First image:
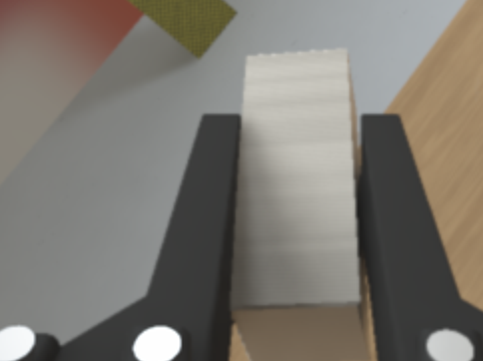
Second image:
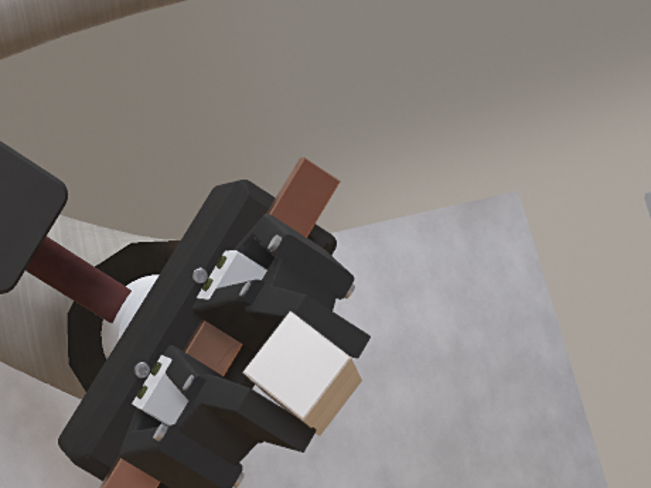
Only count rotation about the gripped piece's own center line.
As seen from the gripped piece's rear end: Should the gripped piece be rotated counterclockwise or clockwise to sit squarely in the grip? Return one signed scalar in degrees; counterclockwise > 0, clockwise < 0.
-7.4
